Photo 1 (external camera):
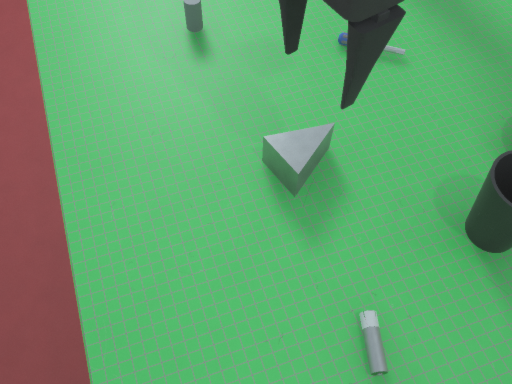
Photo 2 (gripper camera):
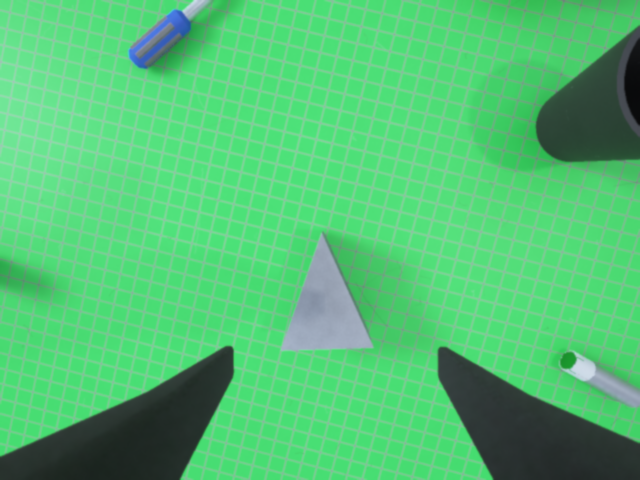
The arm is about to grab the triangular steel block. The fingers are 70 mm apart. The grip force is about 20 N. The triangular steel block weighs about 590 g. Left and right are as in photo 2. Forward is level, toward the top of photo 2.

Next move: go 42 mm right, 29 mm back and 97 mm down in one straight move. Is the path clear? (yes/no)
no
